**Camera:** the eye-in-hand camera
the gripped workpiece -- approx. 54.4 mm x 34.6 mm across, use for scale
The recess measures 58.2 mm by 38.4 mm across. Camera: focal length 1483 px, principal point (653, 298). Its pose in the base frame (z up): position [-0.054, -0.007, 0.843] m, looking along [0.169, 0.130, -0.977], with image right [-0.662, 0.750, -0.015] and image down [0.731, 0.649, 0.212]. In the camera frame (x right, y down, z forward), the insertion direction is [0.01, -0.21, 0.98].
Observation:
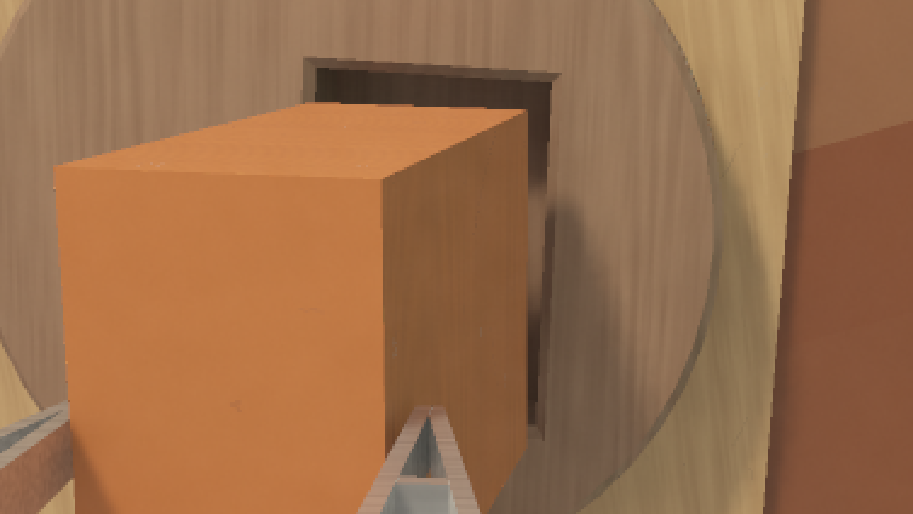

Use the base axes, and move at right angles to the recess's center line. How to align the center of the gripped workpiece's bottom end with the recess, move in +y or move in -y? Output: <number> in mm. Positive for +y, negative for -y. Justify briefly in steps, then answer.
Move right ≈ -0.6 mm, along [-0.66, 0.75, 0.00]
Move down in the image ≈ -2.1 mm, along [0.75, 0.66, 0.00]
y: -0.6 × 0.75 + -2.1 × 0.66 = -1.8 mm
Answer: -1.8
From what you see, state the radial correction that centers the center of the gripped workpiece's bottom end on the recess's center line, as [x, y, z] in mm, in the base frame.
[-1.2, -1.8, 0.0]
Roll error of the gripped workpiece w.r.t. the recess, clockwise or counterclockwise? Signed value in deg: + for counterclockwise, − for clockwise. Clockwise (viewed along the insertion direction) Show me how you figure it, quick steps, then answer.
Across its leading end, its midline runs from (418, 106) to (421, 442)
Matched to the recess, that would run from (424, 106) to (415, 441)
So it's rolled about 2° counterclockwise
Answer: +2
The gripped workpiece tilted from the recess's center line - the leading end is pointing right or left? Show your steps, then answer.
Leading end at (419, 278)
50 mm back along its center line: (318, 356)
If it were straight, that would be at (352, 357)
The difference has a component of 34.5 px left
At about 7.92 px/mm, that's 34.5 / 7.92 = 4.4 mm
Its tail end leans asin(4.4 / 50) = 5° that way, so its leading end points right
Answer: right
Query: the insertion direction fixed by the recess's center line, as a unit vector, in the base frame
[0.00, 0.00, -1.00]
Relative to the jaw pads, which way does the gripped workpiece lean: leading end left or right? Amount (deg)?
7° right
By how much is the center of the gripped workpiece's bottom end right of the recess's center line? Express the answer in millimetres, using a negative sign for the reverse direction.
+0.6
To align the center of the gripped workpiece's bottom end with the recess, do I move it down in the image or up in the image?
up
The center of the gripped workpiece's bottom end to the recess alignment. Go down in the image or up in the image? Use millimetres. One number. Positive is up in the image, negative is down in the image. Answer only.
+2.1
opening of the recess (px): (426, 253)
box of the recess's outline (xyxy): [308, 68, 550, 429]
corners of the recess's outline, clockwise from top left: (313, 68), (550, 83), (534, 429), (308, 414)
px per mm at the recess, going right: 6.0
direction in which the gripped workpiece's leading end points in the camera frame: [0.10, -0.21, 0.97]
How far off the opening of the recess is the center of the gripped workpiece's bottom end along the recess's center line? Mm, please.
Can't tell exactly from nearly end-on: roughly 0 to 22 mm. A look from the side would settle it.
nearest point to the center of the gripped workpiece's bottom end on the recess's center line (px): (415, 265)
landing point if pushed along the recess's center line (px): (430, 265)
